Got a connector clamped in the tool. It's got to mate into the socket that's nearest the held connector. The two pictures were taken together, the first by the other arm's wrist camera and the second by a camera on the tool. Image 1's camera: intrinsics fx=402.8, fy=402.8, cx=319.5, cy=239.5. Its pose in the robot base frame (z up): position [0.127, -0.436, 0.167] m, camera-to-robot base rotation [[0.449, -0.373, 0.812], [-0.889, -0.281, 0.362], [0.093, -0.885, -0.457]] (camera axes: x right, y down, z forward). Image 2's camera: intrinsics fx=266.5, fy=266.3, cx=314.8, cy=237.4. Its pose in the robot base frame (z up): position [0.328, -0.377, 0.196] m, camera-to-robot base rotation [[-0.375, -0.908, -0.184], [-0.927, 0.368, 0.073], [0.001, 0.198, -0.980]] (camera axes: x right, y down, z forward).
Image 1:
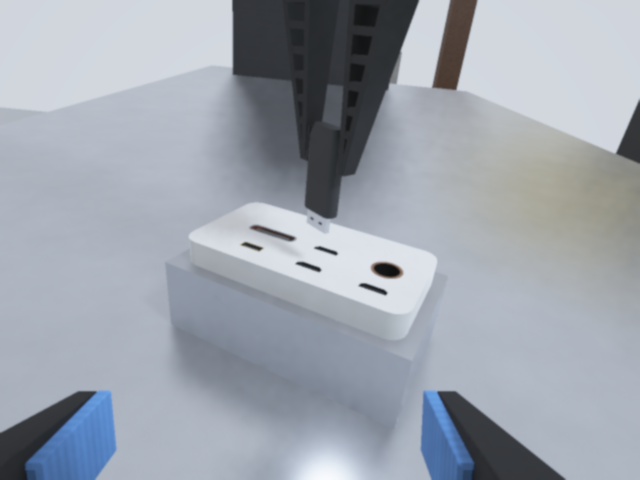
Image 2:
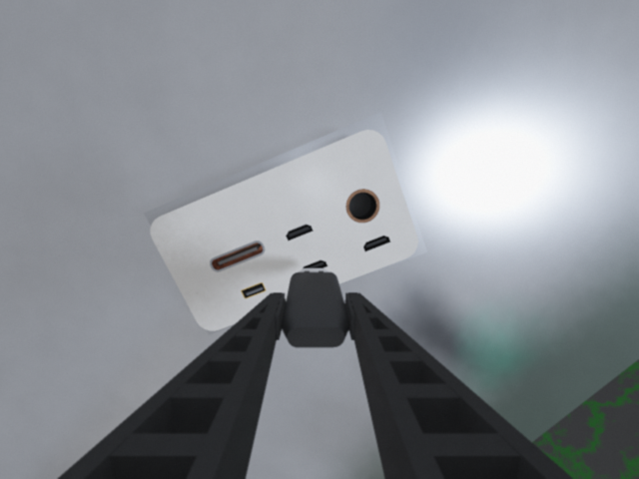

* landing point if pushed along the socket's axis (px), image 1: (315, 264)
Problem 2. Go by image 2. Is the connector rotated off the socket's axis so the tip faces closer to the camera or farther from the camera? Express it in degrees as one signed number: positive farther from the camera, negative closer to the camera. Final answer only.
-1
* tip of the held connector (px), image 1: (318, 227)
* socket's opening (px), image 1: (309, 266)
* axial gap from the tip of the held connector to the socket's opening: 21.2 mm
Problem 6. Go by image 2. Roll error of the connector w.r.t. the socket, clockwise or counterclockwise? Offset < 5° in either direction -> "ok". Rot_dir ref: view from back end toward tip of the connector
clockwise
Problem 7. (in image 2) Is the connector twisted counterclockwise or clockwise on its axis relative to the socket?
clockwise
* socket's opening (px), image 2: (313, 267)
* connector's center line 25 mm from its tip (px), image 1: (323, 180)
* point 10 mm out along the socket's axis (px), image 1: (310, 249)
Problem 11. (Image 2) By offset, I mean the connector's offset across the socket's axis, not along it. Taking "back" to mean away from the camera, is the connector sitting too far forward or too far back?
too far forward
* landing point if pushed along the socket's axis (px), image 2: (313, 259)
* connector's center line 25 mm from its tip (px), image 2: (314, 296)
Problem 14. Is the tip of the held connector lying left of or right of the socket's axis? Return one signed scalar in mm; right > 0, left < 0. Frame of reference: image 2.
0.0
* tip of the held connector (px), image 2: (313, 272)
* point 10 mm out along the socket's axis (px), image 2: (313, 273)
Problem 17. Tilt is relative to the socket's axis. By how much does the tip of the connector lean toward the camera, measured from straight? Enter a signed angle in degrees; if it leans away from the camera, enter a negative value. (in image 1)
-2°
